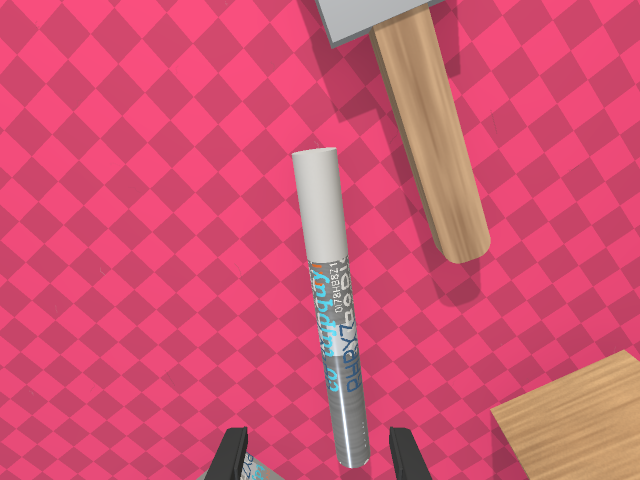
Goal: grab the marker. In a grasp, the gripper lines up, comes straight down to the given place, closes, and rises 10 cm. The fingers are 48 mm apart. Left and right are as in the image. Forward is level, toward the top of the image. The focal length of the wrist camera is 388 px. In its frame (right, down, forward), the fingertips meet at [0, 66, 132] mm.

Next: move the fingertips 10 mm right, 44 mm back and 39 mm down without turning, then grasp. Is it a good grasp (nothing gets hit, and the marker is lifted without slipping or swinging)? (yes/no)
yes

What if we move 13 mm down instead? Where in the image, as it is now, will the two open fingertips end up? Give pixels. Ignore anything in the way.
[253, 406] and [383, 406]

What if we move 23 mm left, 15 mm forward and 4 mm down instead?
[178, 391] and [321, 391]

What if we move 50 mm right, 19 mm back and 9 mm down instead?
[387, 454] and [514, 454]

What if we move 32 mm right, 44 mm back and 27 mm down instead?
[336, 465] and [445, 465]

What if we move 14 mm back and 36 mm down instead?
[264, 395] and [373, 396]
